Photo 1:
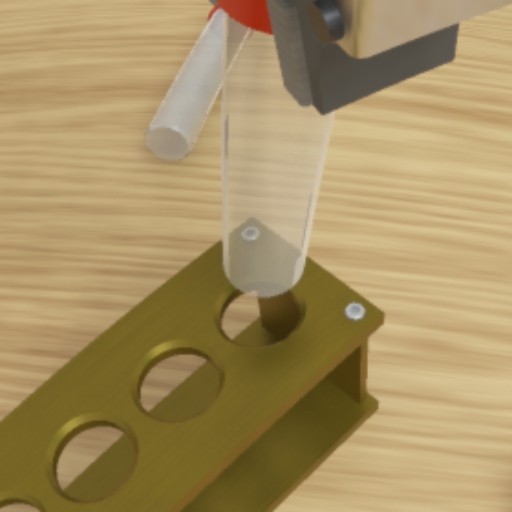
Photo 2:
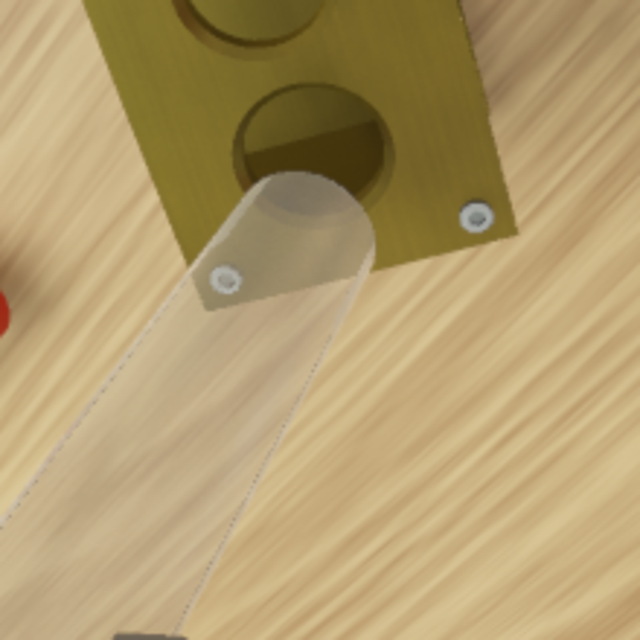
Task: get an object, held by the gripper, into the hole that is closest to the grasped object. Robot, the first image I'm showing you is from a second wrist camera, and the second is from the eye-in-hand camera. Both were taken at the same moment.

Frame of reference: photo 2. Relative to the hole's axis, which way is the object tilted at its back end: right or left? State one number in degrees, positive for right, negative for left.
-15

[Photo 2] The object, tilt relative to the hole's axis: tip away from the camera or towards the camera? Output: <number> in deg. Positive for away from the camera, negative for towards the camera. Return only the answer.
-1

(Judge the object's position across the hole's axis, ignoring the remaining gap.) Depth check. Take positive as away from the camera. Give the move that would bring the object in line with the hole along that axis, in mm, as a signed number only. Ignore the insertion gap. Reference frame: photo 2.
-3

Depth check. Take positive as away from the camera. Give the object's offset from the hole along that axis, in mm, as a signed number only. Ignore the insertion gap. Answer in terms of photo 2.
+3

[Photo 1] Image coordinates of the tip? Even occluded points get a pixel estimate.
(263, 262)

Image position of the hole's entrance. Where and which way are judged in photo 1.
(259, 310)

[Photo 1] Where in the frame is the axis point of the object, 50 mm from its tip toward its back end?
(274, 139)

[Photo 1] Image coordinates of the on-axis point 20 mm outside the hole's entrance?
(251, 260)

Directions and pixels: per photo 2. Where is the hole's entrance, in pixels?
(313, 157)

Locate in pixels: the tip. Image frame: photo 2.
(307, 233)

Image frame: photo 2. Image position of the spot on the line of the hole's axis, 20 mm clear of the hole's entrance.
(307, 223)

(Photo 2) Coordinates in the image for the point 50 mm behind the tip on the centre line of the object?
(163, 461)

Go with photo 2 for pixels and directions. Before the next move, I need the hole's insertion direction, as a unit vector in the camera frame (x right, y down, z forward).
[0.01, -0.41, 0.91]

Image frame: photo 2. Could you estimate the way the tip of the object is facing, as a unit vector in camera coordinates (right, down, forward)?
[0.27, -0.40, 0.88]

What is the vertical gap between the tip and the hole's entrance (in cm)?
1.8 cm

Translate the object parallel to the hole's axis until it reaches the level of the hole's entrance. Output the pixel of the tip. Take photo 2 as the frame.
(312, 175)

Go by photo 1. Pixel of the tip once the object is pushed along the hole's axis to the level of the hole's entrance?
(269, 305)

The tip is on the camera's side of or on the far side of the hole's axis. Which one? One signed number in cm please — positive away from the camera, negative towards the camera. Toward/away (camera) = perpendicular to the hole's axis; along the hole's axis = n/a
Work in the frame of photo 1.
0.1

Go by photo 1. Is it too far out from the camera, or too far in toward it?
Too far out from the camera, 1 mm.
